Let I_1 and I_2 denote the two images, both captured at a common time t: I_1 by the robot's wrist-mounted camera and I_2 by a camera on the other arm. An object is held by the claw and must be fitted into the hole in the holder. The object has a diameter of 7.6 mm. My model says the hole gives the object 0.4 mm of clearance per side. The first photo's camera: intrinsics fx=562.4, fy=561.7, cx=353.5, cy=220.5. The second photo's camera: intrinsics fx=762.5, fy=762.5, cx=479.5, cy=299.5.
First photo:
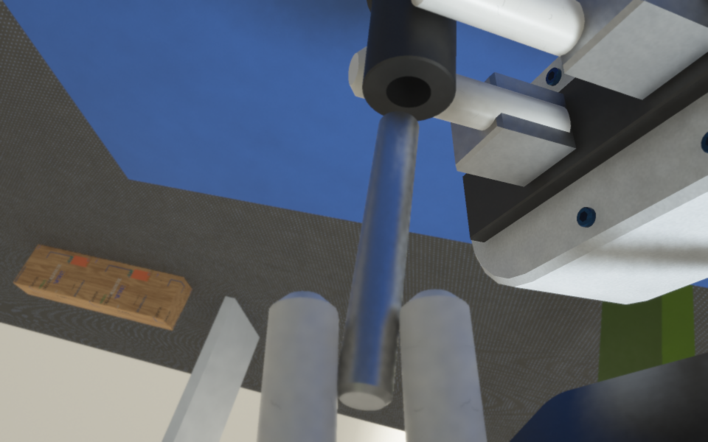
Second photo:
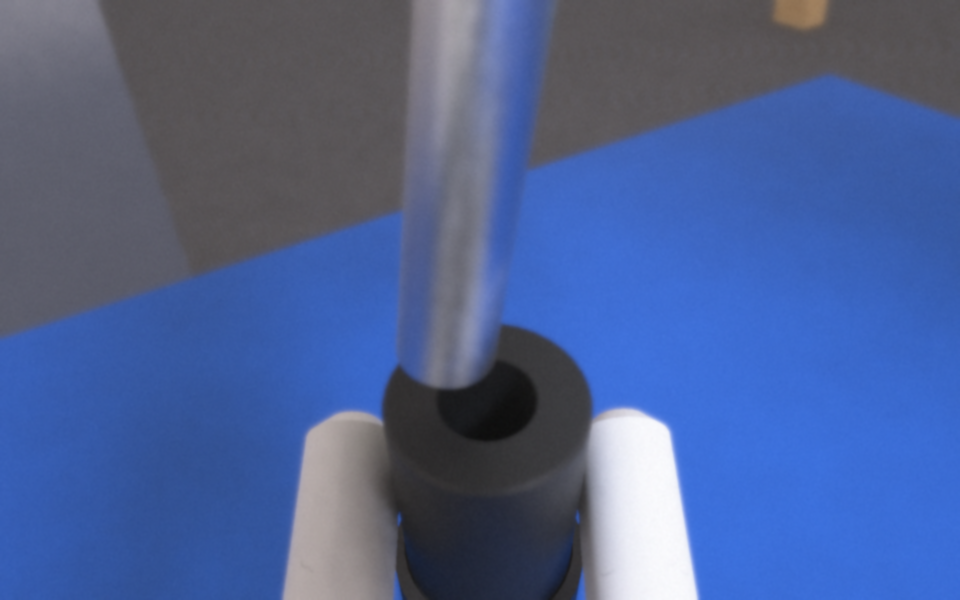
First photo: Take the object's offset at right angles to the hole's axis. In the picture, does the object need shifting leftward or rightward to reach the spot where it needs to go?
It needs shifting rightward.

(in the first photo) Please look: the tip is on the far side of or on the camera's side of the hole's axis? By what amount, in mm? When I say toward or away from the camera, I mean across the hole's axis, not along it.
3.0 mm to the far side

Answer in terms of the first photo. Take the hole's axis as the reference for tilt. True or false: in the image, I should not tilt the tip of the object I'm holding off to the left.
False

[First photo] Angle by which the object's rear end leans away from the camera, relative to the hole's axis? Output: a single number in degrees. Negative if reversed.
-9

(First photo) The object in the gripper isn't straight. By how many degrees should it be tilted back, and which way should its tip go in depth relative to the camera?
9°, tip toward the camera

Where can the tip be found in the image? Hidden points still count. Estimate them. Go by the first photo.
[399, 124]

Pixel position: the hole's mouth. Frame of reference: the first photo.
[408, 92]

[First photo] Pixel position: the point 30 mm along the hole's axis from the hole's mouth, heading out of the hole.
[399, 232]

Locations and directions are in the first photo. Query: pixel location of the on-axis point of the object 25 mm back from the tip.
[385, 228]

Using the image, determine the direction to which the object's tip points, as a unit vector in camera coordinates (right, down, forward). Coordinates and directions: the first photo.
[0.14, -0.77, 0.62]

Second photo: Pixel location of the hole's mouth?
[487, 398]

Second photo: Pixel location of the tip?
[444, 359]

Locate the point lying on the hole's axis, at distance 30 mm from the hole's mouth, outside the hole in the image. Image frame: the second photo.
[483, 68]

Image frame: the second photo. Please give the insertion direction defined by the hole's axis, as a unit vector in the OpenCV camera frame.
[0.01, 0.69, 0.73]

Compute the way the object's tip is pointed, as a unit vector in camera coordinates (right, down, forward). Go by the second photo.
[-0.11, 0.75, 0.65]

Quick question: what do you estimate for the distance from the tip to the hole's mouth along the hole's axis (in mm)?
5.2

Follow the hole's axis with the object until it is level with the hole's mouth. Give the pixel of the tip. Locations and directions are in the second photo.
[447, 399]

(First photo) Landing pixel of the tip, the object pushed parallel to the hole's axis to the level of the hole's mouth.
[400, 102]
